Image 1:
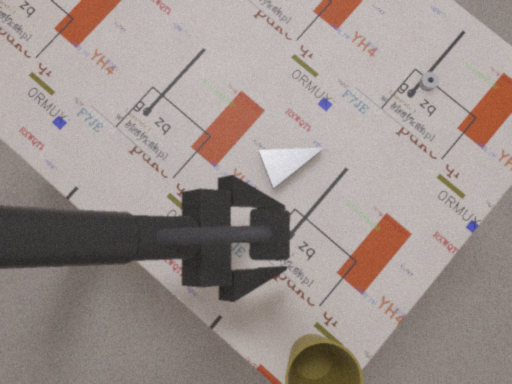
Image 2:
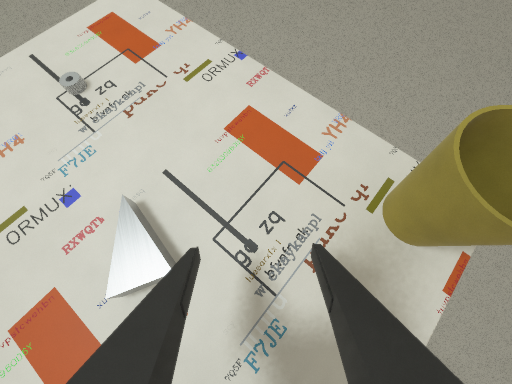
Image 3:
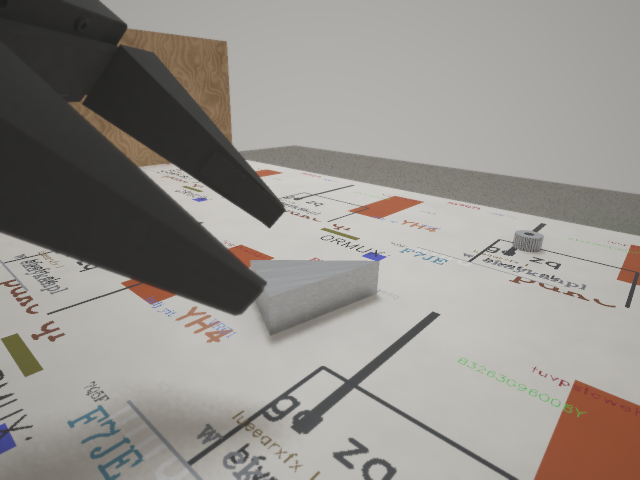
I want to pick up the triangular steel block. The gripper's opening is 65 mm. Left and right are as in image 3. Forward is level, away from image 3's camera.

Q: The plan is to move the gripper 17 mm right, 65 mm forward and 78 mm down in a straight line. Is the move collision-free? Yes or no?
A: No
